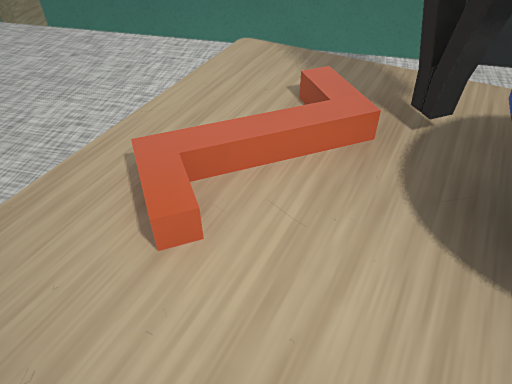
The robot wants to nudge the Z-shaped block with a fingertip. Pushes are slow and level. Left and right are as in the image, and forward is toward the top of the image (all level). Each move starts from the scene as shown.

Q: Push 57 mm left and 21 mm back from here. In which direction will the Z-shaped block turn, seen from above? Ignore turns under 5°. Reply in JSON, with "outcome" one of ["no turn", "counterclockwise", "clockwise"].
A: {"outcome": "no turn"}

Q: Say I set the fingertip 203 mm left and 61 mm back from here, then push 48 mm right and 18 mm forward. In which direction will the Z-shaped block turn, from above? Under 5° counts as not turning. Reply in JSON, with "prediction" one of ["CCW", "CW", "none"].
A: {"prediction": "none"}

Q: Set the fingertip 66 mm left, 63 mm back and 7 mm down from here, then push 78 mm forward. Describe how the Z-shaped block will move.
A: It slides, and turns counterclockwise by about 25° (seen from above).

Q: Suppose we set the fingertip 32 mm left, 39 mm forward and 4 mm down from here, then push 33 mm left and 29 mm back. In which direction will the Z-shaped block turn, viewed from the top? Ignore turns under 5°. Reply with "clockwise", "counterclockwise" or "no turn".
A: no turn

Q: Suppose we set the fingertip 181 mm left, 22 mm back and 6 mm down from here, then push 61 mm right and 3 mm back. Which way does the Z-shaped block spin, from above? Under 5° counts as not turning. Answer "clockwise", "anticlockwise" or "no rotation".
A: anticlockwise

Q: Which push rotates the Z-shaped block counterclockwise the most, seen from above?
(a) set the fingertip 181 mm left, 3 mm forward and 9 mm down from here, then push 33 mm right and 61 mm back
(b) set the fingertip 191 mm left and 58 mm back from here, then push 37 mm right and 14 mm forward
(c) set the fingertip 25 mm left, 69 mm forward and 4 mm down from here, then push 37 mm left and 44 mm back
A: (a)

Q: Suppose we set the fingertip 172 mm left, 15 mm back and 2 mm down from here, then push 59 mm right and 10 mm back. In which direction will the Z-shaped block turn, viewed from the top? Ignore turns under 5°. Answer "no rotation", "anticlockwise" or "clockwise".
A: anticlockwise

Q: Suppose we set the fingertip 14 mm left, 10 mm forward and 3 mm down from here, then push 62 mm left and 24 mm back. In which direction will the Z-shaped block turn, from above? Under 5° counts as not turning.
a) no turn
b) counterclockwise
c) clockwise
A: a

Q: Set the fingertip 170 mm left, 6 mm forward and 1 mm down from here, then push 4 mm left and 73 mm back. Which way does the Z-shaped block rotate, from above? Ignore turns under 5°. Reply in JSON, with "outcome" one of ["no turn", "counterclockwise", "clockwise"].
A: {"outcome": "counterclockwise"}

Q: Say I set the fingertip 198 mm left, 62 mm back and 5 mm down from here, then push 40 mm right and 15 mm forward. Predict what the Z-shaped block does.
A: It slides along with almost no turn.
